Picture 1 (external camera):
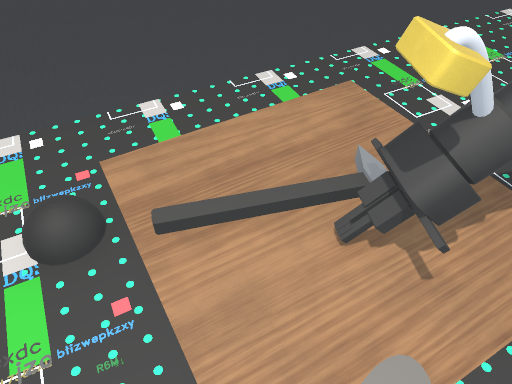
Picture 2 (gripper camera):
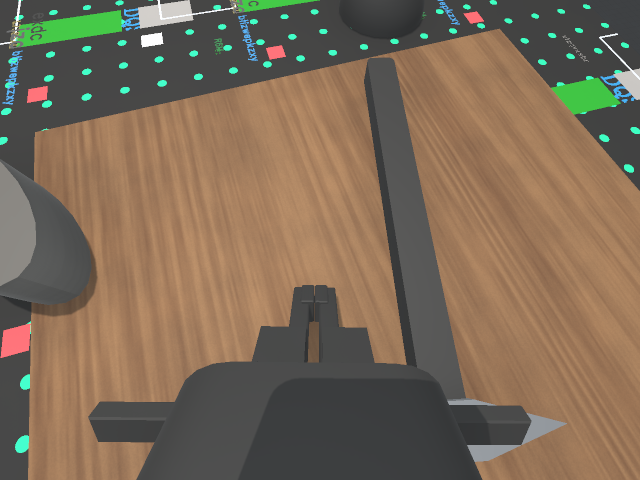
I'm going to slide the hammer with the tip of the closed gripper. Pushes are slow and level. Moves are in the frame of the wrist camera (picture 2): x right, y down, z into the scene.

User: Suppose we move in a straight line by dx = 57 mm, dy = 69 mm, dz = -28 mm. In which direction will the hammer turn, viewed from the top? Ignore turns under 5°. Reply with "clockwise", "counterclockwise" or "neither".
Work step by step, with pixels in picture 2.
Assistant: The push goes from (314, 294) to (442, 464).
In picture 2, it goes mostly down.
The center of mass is at (431, 382).
The push's line passes left of the center of mass.
Pushing down, left of the center of mass, turns it counterclockwise.
Answer: counterclockwise
